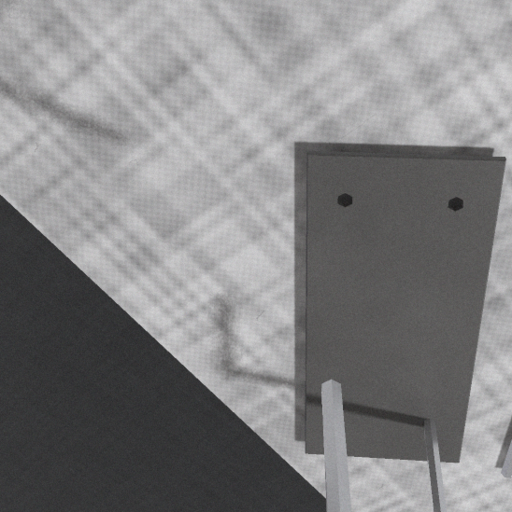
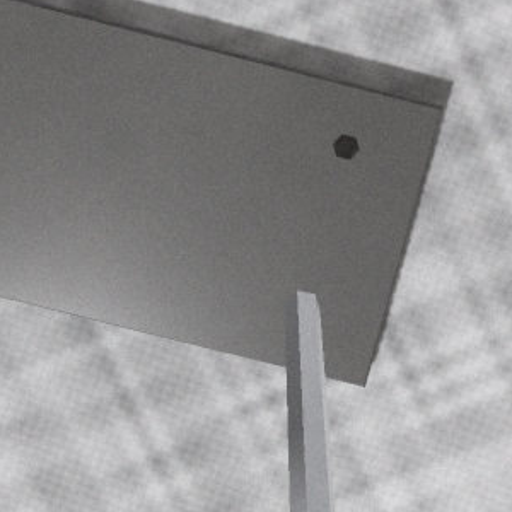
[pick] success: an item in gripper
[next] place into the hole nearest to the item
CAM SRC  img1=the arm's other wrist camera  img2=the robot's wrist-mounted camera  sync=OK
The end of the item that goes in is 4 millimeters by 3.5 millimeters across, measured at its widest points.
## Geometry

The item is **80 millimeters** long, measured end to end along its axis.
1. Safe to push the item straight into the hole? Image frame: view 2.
No. Swing the item's back end 7° left and 4° toward the camera, pivoting on its tip. Move the item 2 mm right and 2 mm away from the camera. Then guide it straight in.
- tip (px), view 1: (331, 387)
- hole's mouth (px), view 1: (345, 200)
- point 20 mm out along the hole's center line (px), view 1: (344, 242)
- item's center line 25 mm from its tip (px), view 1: (337, 492)
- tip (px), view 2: (302, 304)
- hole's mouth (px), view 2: (346, 146)
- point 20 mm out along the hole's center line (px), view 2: (339, 188)
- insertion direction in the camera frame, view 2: [0.02, -0.21, 0.98]
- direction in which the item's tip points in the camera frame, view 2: [-0.09, -0.31, 0.95]
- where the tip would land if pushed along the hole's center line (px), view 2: (336, 134)
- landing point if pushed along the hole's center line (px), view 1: (338, 206)
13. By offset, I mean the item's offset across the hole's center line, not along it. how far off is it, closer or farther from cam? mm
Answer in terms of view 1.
farther, 2 mm
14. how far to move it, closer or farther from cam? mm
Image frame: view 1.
closer, 2 mm
